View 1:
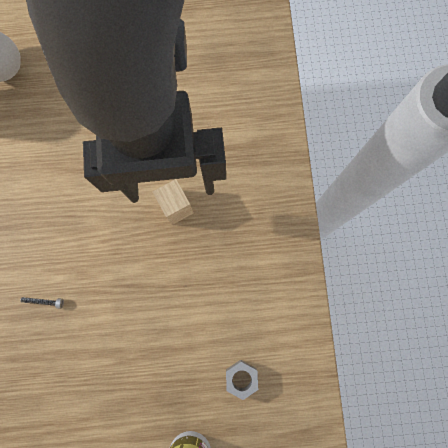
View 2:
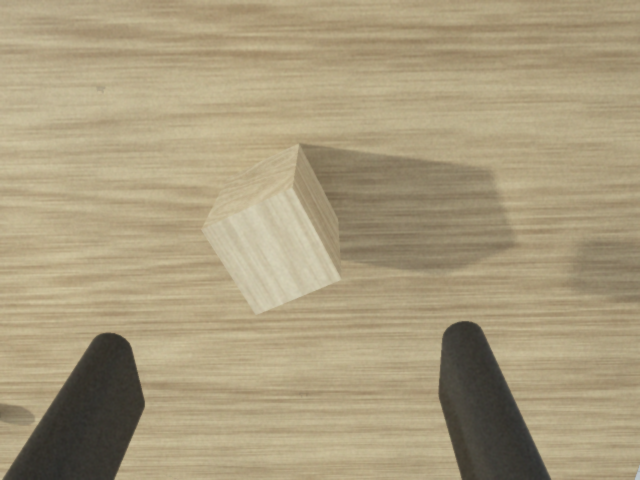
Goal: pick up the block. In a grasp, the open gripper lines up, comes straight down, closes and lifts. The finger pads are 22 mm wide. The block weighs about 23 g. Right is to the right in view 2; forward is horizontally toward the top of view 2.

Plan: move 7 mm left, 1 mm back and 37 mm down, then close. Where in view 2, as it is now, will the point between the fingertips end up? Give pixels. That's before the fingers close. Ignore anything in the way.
[270, 280]

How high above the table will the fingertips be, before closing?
52 mm

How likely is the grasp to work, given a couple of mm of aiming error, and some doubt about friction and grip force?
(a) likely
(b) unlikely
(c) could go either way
b
